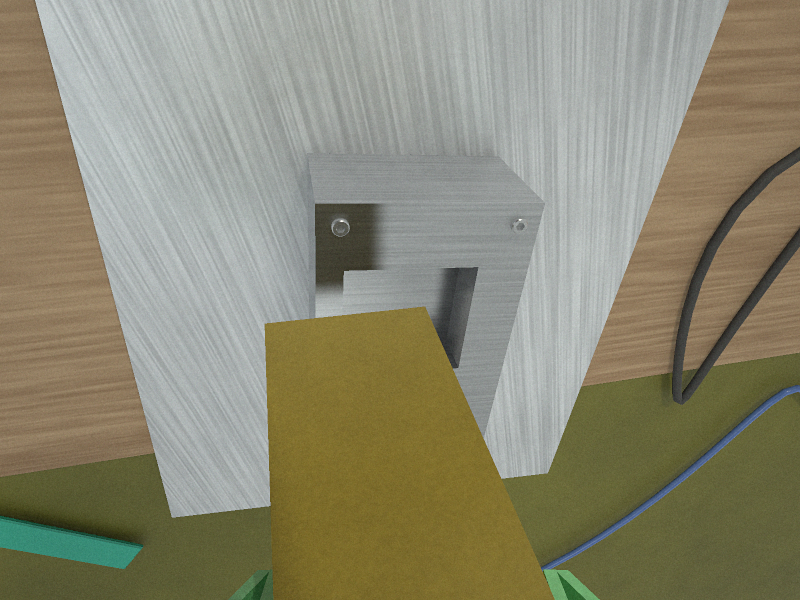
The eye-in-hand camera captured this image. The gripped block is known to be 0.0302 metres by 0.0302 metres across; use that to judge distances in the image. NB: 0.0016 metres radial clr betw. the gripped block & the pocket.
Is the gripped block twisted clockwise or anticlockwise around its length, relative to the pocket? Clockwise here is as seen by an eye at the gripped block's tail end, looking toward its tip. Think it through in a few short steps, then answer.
Across its tip, its midline runs from [273, 382] to [420, 363]
Matched to the pocket, that would run from [272, 379] to [420, 366]
So it's rolled about 3° anticlockwise
Answer: anticlockwise
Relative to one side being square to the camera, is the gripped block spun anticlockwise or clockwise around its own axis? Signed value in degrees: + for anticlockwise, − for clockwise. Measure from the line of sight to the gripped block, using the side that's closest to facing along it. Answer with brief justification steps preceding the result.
Across its tip, its midline runs from [273, 382] to [420, 363]
Square to the camera, that would run from [274, 389] to [420, 356]
So it's rolled about 8° clockwise
Answer: -8
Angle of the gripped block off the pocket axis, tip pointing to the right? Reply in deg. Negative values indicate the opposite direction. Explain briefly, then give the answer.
Tip at [348, 373]
30 mm back along its center line: [376, 502]
If it were straight, that would be at [370, 501]
The difference has a component of 4.6 px to the right
At about 6.34 px/mm, that's 4.6 / 6.34 = 0.7 mm
Its tail end leans asin(0.7 / 30) = 1° that way, so its tip points to the left
Answer: -1
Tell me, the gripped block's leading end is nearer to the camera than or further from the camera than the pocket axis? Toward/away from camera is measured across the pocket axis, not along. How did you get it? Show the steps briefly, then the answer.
Tip at [348, 373], pocket at [406, 324]
Gap along the axis ≈ 26.0 mm
Pushed straight in, it lands at [336, 300]
Its miss has a component of 40.3 px nearer to the camera
Scale that way ≈ 3.16 px/mm
Offset = 40.3 / 3.16 = 12.8 mm
Answer: nearer
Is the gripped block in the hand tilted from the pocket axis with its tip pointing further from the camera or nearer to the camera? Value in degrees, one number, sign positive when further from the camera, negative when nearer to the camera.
-1
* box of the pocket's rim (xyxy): [340, 267, 478, 376]
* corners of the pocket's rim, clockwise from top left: [343, 270], [478, 267], [458, 368], [340, 376]
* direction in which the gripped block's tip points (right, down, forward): [-0.22, -0.58, 0.79]
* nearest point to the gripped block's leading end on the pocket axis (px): [430, 395]
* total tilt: 2°
